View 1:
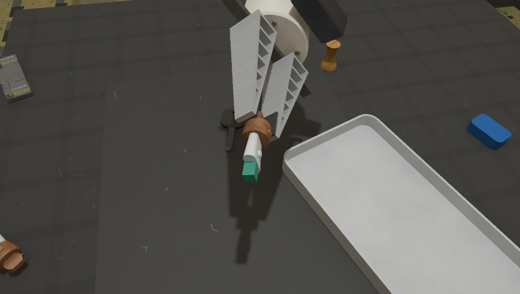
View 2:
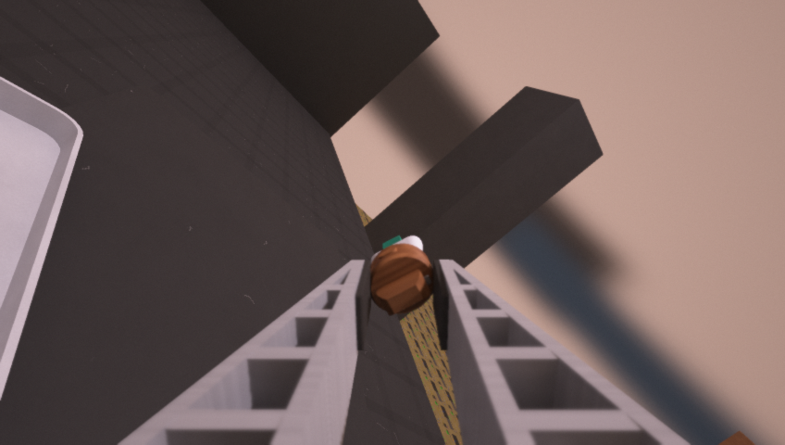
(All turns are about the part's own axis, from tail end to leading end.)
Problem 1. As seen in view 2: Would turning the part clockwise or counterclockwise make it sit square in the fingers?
clockwise
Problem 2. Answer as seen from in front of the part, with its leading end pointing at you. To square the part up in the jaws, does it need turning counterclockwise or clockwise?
counterclockwise
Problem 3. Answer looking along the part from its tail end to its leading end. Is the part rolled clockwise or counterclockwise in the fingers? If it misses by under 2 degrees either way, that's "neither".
counterclockwise
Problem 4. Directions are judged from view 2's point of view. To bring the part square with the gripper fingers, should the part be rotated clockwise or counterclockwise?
clockwise
